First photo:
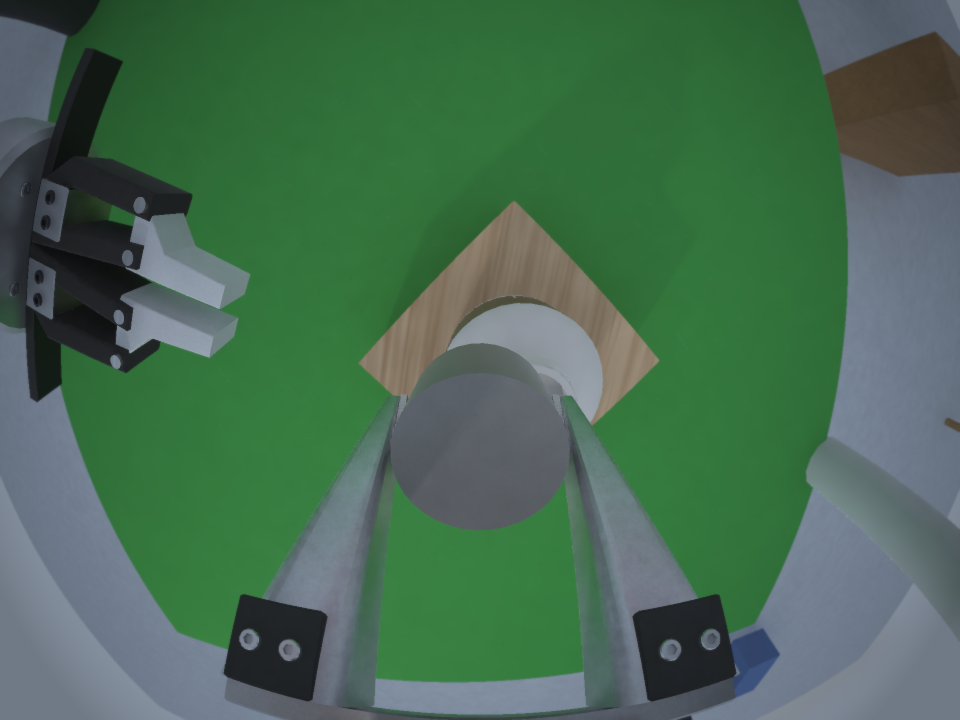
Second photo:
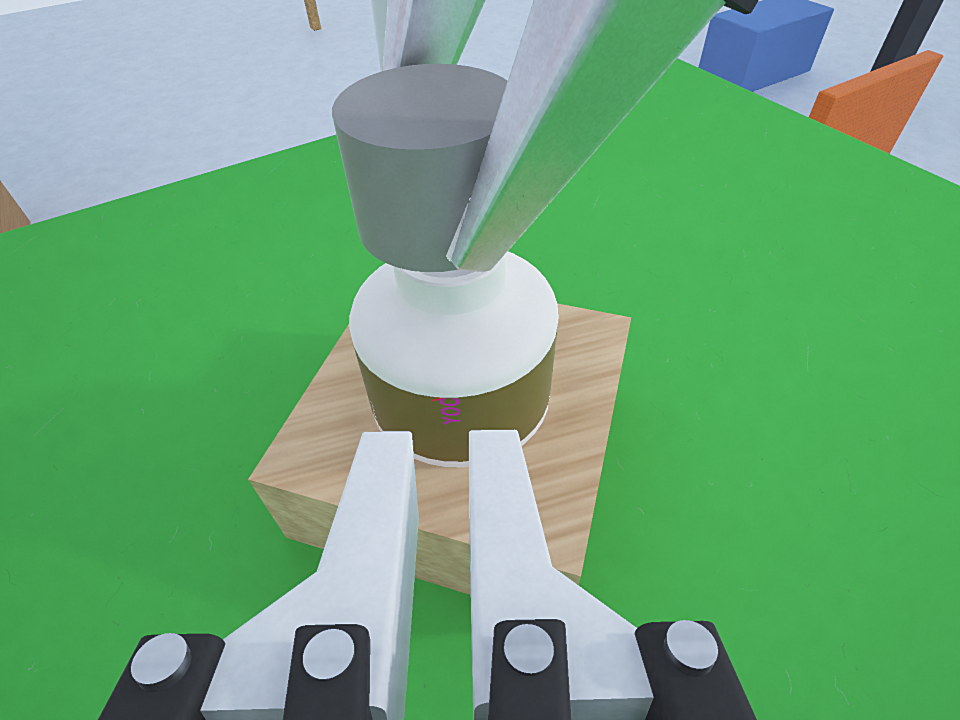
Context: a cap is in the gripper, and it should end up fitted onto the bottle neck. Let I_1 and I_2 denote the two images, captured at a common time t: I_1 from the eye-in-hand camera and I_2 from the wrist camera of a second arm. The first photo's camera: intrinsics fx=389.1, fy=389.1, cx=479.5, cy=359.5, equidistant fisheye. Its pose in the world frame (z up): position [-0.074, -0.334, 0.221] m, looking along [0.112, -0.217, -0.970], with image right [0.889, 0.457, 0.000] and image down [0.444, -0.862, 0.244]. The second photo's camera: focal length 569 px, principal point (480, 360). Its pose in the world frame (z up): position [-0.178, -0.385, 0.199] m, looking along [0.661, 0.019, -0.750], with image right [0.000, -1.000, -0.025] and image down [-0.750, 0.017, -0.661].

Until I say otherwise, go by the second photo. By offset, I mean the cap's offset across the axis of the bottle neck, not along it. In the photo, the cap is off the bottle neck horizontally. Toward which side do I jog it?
The right side

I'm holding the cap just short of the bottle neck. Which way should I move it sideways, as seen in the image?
Right.

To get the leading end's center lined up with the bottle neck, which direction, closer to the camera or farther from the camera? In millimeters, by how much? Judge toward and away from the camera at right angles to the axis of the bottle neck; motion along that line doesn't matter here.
Farther, 21 mm

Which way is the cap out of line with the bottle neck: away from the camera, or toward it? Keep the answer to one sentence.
It is out of line toward the camera.
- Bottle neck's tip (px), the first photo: (529, 411)
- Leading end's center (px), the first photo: (480, 410)
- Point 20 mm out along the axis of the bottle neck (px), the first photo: (537, 434)
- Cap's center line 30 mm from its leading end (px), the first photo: (480, 458)
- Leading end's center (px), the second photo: (438, 221)
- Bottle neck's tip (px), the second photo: (448, 246)
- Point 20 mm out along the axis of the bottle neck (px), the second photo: (444, 190)
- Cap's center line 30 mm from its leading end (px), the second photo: (427, 105)
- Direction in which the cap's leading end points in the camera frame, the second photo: [0.03, 0.66, 0.75]
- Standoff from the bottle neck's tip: 24 mm
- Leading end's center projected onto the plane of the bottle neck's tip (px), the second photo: (444, 291)
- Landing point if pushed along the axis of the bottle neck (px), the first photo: (480, 385)
